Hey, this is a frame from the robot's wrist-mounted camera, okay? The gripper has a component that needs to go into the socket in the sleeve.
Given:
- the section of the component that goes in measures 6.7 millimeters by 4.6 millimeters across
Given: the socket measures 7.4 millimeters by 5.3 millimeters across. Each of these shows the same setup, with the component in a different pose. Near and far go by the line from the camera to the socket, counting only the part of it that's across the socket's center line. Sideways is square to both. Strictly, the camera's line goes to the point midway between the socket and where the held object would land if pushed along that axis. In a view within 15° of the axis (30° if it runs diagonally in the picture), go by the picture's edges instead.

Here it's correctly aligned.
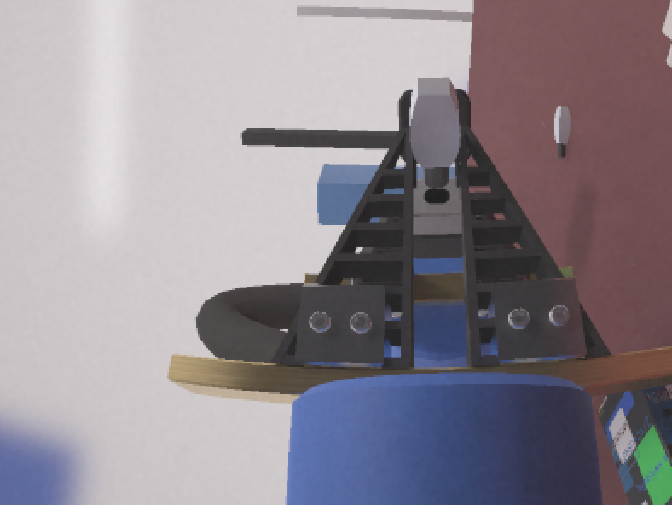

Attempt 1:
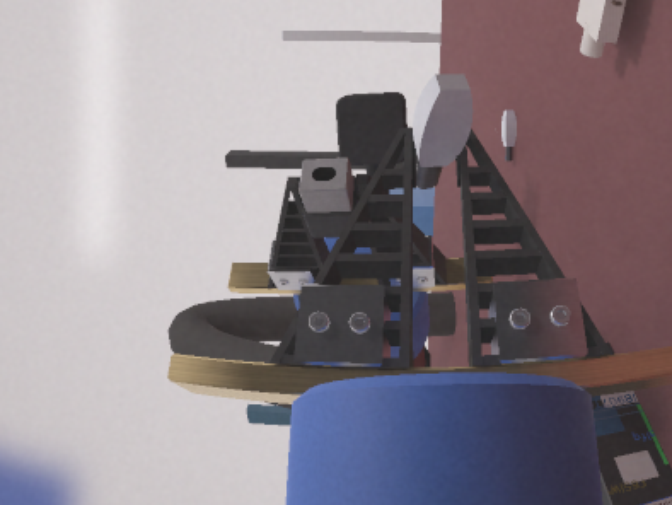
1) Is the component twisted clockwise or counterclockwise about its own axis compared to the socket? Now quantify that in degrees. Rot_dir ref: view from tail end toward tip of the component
Counterclockwise, 10.4°
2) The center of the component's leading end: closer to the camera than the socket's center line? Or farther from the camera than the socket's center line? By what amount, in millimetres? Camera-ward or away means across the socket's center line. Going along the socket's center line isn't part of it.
Closer, 16 mm
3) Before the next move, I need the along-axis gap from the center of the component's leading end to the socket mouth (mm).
8 mm

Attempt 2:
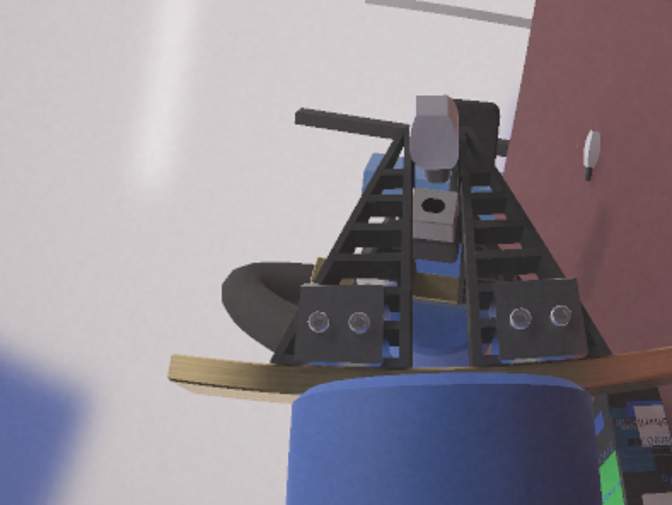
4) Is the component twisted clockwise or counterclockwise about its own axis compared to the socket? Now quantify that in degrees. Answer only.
Counterclockwise, 7.6°
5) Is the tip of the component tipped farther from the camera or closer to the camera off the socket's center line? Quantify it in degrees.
Farther, 10.2°
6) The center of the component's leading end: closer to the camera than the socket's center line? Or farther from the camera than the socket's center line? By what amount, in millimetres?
Closer, 3 mm
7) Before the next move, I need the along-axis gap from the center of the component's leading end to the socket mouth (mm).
20 mm

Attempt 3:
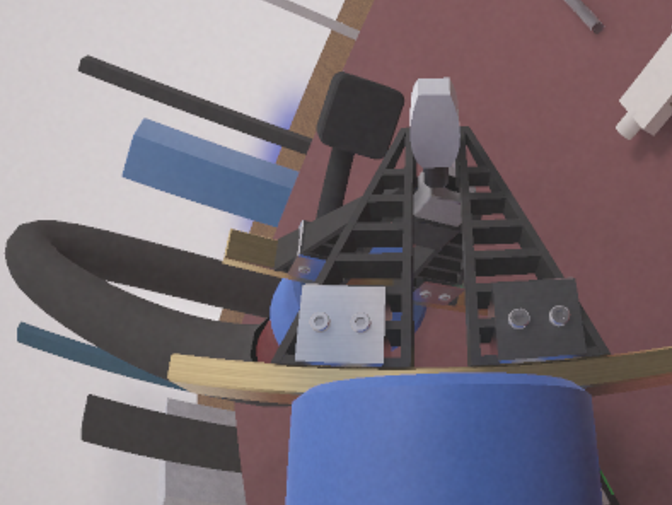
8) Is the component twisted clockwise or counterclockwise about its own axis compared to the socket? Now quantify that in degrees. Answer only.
0.0°
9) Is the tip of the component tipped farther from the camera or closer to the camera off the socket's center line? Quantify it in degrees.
Farther, 17.5°
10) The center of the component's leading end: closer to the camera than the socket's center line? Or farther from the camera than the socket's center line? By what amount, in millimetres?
Closer, 5 mm
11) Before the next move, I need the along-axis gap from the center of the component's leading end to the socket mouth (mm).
2 mm
